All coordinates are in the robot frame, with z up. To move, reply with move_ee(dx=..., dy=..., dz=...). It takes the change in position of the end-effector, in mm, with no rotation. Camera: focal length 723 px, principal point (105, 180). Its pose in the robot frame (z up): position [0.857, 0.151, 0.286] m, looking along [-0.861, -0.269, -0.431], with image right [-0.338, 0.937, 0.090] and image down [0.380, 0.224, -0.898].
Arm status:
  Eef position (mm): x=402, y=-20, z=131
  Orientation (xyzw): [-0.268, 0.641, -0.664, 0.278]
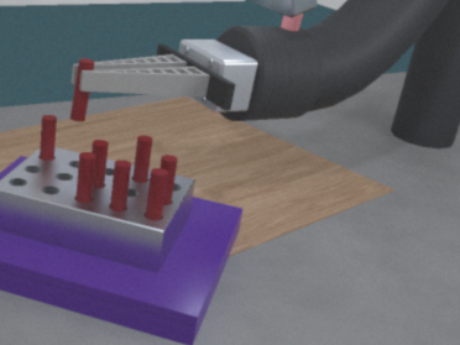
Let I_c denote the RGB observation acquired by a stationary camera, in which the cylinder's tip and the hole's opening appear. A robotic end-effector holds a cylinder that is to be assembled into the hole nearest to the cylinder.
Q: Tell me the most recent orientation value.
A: [-0.268, 0.641, -0.664, 0.278]
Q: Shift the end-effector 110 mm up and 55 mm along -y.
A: move_ee(dx=0, dy=-55, dz=110)
